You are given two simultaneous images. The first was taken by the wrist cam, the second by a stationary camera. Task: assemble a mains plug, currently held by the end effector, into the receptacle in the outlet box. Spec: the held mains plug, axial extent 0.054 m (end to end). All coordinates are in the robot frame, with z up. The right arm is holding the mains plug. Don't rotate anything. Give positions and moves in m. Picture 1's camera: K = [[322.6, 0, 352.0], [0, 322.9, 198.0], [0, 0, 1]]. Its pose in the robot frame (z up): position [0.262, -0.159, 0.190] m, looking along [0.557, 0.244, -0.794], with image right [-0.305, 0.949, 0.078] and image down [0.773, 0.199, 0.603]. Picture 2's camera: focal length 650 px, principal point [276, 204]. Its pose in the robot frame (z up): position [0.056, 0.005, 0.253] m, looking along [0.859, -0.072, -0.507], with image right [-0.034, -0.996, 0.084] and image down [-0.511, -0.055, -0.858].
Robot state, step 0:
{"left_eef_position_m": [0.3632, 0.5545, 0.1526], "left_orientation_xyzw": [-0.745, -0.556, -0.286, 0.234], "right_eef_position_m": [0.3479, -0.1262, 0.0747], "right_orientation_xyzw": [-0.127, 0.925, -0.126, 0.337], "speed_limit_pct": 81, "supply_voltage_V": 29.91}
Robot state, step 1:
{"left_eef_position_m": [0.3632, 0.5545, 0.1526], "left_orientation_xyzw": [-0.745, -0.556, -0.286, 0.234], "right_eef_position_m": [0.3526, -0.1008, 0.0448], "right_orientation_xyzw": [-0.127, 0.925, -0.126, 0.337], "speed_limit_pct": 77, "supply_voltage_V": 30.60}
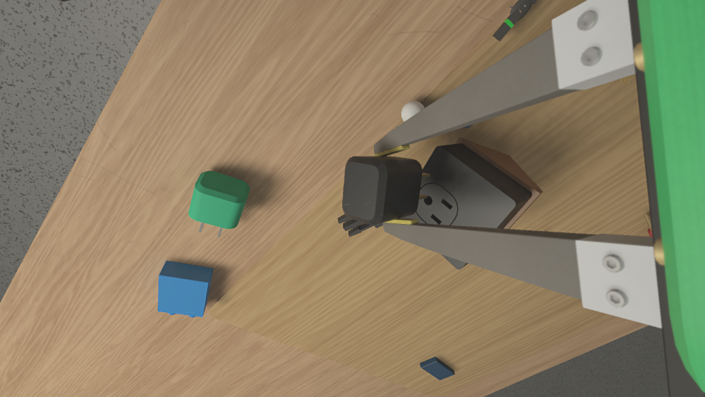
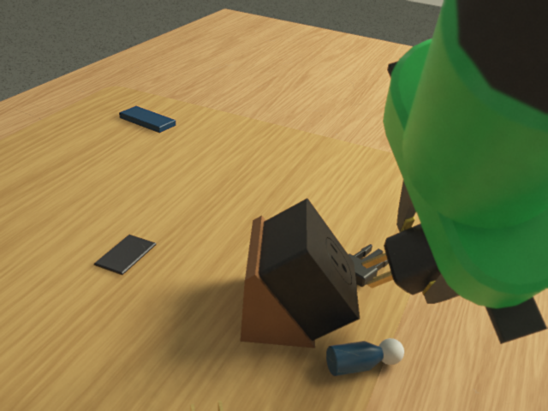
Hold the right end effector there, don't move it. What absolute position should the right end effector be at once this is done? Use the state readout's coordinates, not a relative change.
[0.3526, -0.1008, 0.0448]
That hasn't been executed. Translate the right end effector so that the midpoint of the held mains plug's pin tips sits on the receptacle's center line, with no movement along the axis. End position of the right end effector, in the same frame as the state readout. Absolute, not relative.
[0.3629, -0.0931, 0.0555]
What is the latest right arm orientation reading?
[-0.127, 0.925, -0.126, 0.337]
